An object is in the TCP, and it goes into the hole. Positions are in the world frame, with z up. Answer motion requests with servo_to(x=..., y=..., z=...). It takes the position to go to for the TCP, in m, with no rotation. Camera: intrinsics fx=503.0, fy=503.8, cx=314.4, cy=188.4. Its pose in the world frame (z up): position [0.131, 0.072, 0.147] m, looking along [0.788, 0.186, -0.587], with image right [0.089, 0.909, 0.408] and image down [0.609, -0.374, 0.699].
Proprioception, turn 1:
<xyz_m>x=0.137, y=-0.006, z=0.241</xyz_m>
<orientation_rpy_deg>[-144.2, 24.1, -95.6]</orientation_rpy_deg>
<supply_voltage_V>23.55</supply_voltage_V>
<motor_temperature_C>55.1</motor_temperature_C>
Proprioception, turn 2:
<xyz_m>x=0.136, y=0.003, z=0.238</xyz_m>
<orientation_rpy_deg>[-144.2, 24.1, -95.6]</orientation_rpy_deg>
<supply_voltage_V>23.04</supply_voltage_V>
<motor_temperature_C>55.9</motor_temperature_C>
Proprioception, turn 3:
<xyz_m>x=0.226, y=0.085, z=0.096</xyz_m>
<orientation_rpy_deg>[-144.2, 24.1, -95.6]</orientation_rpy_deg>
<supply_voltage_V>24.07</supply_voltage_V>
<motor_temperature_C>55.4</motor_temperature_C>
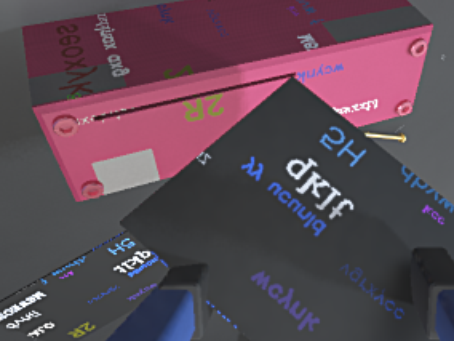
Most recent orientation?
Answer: [-144.2, 24.1, -95.6]
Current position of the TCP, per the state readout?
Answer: x=0.226, y=0.085, z=0.096
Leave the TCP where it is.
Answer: servo_to(x=0.226, y=0.085, z=0.096)
